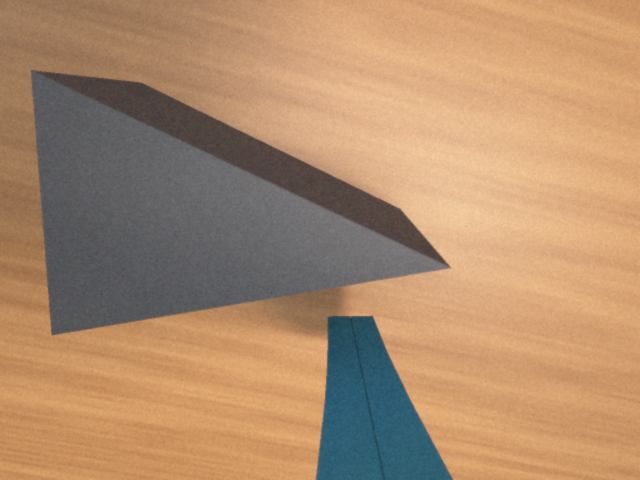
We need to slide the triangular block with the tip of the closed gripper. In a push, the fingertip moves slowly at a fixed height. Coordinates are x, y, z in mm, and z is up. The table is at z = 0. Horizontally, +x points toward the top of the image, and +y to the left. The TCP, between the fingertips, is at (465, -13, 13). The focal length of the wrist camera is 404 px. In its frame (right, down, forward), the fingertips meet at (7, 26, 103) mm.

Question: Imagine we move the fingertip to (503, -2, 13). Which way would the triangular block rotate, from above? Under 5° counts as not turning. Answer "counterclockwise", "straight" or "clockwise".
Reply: counterclockwise

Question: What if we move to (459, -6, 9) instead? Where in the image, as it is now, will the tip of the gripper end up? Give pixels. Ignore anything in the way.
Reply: (320, 354)
